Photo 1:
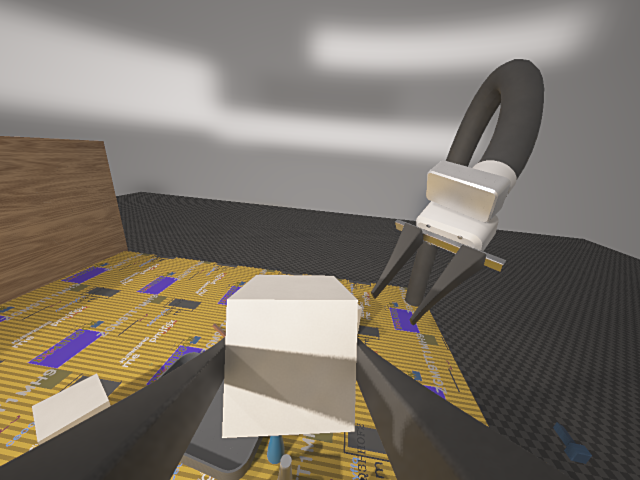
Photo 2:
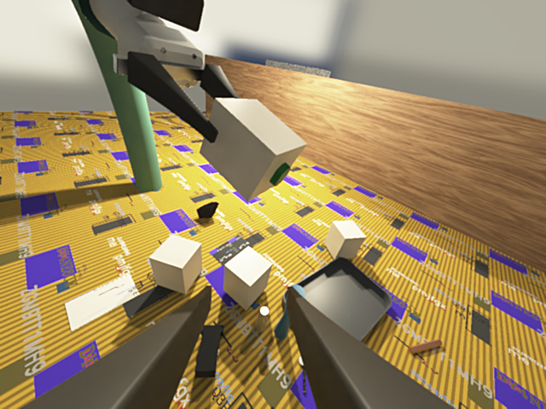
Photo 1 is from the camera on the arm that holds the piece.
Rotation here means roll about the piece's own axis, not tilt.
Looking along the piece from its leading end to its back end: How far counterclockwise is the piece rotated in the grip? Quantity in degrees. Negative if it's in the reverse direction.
-1
